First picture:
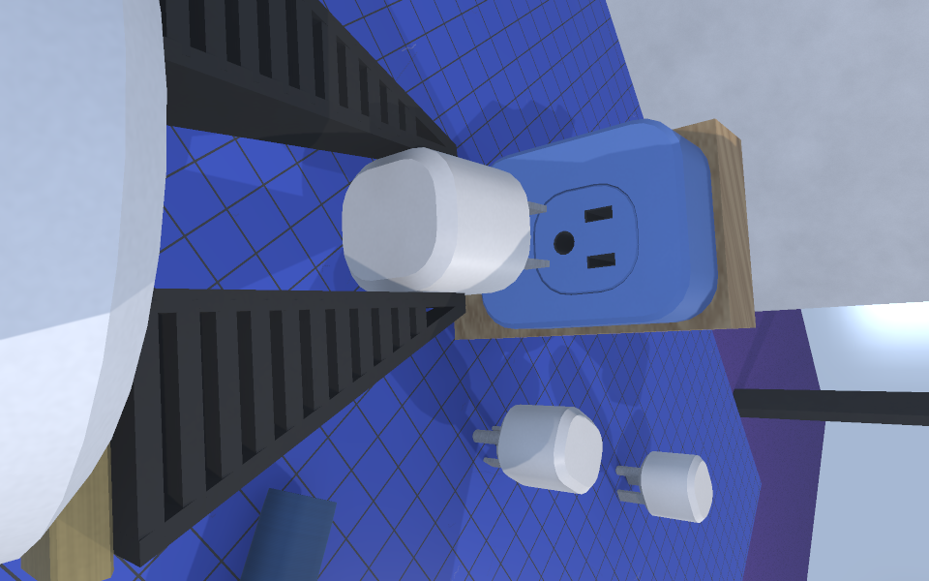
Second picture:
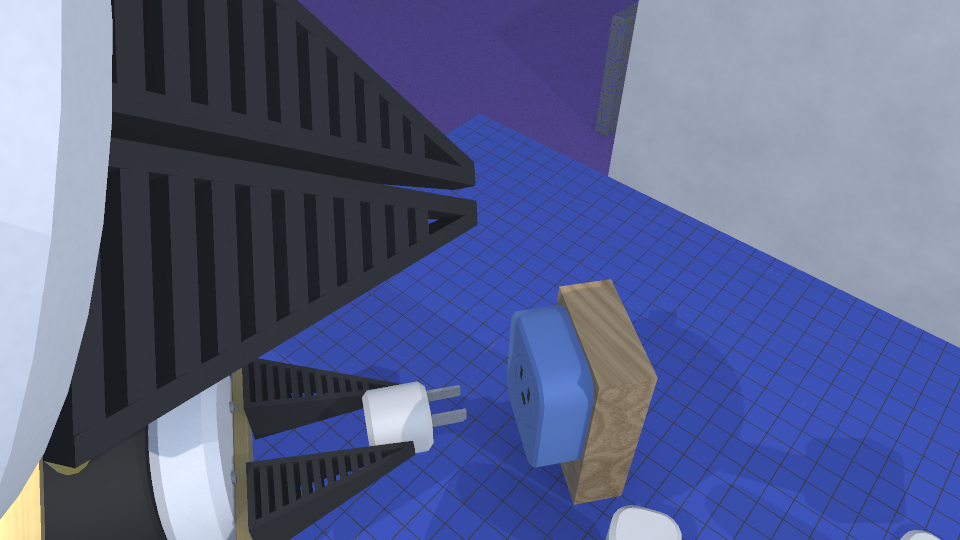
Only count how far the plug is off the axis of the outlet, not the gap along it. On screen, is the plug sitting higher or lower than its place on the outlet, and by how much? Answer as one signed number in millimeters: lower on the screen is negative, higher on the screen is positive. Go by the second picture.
-3 mm
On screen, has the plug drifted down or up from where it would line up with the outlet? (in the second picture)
Down
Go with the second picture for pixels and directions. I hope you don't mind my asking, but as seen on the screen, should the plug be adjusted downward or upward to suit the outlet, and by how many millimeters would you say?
Upward, 3 mm
